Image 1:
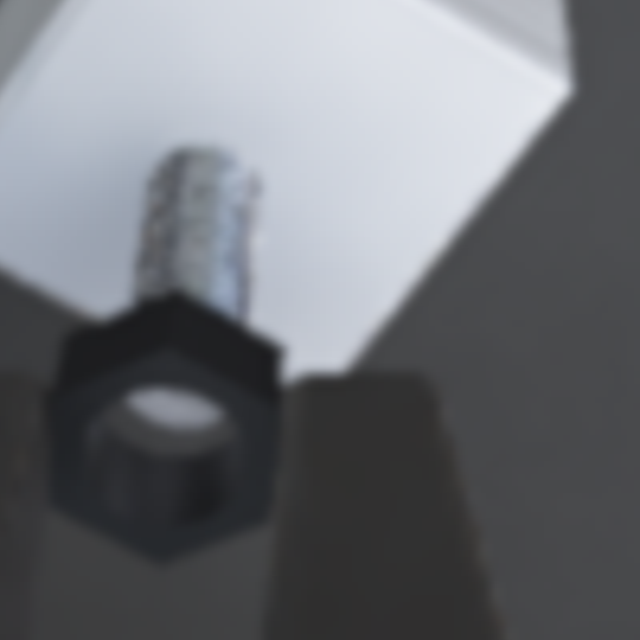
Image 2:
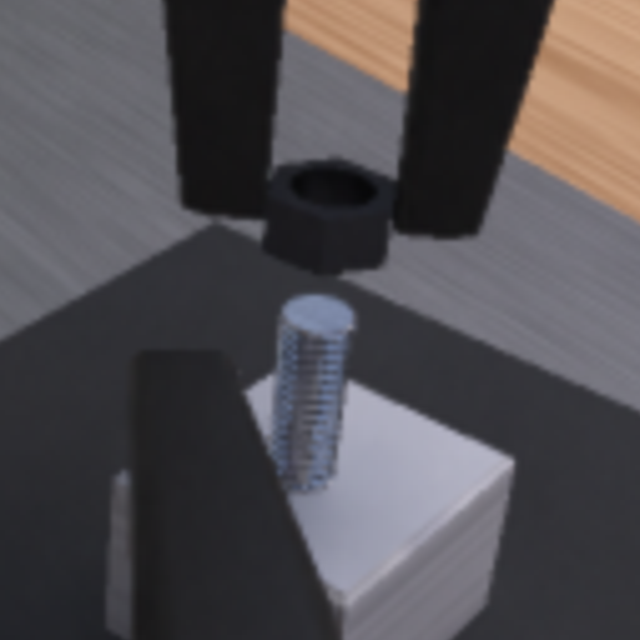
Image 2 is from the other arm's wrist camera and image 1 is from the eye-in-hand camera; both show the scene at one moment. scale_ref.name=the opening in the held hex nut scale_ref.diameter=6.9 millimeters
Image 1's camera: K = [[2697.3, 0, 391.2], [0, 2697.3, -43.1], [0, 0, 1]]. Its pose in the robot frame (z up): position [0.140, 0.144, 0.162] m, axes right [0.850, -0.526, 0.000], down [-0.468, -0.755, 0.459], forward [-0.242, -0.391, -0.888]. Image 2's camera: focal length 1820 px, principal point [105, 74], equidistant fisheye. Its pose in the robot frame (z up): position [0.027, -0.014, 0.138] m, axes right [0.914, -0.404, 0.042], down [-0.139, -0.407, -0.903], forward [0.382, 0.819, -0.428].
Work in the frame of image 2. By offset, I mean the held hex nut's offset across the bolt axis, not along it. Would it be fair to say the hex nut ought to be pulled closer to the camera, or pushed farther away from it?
pulled
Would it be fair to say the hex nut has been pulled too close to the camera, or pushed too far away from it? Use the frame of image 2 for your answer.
pushed
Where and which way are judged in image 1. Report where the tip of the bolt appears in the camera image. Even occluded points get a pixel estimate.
[183, 377]
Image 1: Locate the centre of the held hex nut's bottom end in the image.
[173, 390]
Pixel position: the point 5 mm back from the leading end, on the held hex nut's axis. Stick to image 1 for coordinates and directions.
[164, 458]
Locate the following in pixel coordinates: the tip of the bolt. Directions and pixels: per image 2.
[319, 313]
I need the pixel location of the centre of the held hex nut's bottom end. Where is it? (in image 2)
[326, 245]
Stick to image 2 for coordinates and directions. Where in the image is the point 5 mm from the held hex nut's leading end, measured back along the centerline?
[332, 188]
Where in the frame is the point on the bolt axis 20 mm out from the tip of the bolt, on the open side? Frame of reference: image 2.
[345, 84]
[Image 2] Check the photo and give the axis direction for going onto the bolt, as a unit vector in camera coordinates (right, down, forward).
[-0.04, 0.90, 0.43]
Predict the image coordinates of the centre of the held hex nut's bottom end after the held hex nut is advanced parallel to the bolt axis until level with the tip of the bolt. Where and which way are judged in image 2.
[320, 295]
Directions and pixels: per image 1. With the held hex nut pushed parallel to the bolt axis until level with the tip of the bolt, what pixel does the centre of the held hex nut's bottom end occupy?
[181, 327]
